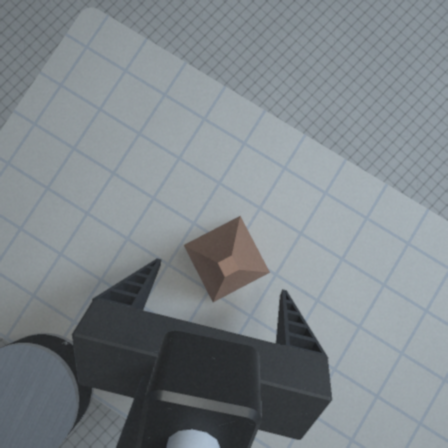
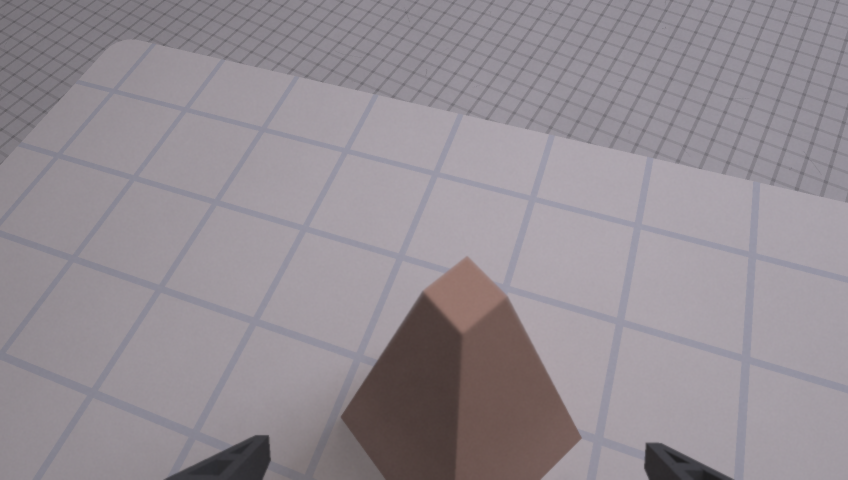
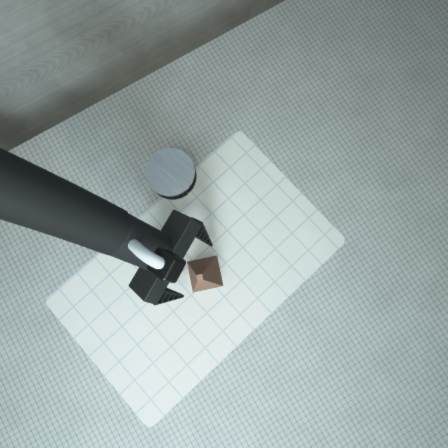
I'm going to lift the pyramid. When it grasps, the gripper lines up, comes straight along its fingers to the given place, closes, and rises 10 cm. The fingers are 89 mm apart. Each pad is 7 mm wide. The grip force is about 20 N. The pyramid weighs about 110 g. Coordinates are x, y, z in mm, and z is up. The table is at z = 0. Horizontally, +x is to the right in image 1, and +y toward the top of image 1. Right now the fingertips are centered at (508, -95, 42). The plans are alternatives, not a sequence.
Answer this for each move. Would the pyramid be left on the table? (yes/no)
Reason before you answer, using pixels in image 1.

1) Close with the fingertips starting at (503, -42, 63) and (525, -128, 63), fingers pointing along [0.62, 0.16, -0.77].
Open fingertips: (212, 200) and (246, 331)
Their height above the table: 63 mm
Way in: clear.
The fingers overlap it by 22 mm from their tips.
Width at the pads: 29 mm
Once gripped, the pads press on it about 15° from head-on.
Weight: about 110 g
Center of mass: (227, 260)
The pads can hold that.
Answer: no

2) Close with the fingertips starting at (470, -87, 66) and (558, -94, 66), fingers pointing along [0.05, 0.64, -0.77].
Open fingertips: (161, 266) and (297, 278)
Their height above the table: 66 mm
Way in: clear.
The fingers overlap it by 15 mm from their tips.
They meet a corner or a slope.
That's too steep for friction to hold.
Answer: yes

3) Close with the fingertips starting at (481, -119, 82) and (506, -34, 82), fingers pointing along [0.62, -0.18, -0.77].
Open fingertips: (175, 323) and (217, 181)
Their height above the table: 82 mm
Way in: clear.
Between the pads: nothing. They close 6 mm short of it.
Answer: yes

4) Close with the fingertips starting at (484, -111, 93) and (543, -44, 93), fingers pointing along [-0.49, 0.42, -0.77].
Open fingertips: (178, 313) and (279, 195)
Their height above the table: 93 mm
Way in: clear.
The fingers overlap it by 16 mm from their tips.
Width at the pads: 17 mm
Once gripped, the pads press on it about 15° from head-on.
Weight: about 110 g
Center of mass: (227, 260)
The pads can hold that.
Answer: no

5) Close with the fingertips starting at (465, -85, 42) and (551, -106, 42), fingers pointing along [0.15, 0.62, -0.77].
Open fingertips: (161, 262) and (280, 292)
Their height above the table: 42 mm
Way in: clear.
The fingers overlap it by 16 mm from their tips.
They meet a corner or a slope.
That's too steep for friction to hold.
Answer: yes

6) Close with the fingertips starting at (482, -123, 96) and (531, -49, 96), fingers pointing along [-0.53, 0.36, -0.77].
Open fingertips: (172, 336) and (260, 204)
Their height above the table: 96 mm
Way in: clear.
The fingers overlap it by 15 mm from their tips.
Width at the pads: 17 mm
Once gripped, the pads press on it about 15° from head-on.
Weight: about 110 g
Center of mass: (227, 260)
The pads can hold that.
Answer: no
